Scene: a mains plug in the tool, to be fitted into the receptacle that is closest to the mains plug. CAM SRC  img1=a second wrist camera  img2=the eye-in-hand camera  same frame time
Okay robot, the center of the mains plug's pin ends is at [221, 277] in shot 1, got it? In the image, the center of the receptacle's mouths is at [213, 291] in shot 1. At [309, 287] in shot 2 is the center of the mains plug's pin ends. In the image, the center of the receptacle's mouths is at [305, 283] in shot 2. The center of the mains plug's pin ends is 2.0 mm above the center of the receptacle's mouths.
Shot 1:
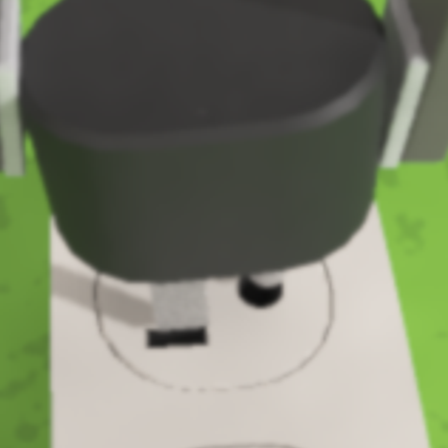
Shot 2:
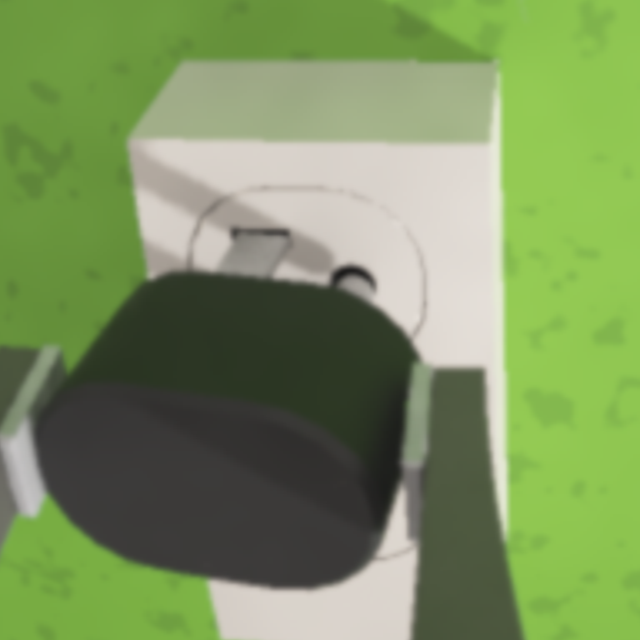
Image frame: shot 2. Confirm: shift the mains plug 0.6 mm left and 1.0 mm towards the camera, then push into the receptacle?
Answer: No. That move goes the wrong way. Tilt the mains plug's back end 6° right, pivoting on its tip. Move the mains plug 0.6 mm left and 1.0 mm away from the camera. Then guide it straight in.
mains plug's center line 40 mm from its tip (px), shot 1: [199, 45]
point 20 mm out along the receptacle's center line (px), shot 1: [222, 194]
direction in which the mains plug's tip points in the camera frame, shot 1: [0.14, 0.67, 0.73]
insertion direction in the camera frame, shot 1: [0.04, 0.66, 0.75]
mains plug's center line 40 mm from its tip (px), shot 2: [200, 494]
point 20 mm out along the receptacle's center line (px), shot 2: [275, 377]
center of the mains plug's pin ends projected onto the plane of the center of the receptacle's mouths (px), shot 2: [312, 278]
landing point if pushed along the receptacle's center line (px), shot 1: [220, 285]
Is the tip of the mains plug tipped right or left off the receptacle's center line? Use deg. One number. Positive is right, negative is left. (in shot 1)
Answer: 6
